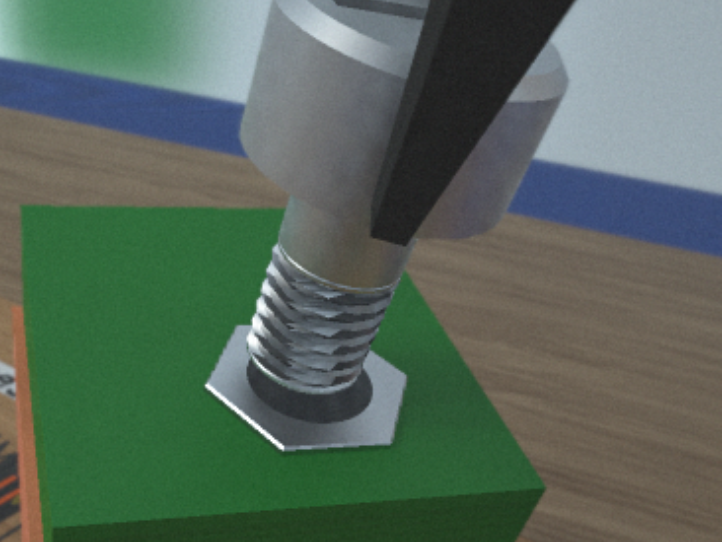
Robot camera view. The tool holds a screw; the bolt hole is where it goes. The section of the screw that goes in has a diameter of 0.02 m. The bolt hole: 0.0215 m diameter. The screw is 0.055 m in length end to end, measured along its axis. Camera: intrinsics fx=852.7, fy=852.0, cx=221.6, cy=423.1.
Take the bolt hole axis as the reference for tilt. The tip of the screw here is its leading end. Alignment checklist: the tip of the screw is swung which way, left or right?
left
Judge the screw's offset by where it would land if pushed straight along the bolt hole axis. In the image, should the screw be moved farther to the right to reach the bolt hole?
Yes
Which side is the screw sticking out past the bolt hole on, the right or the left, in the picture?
left
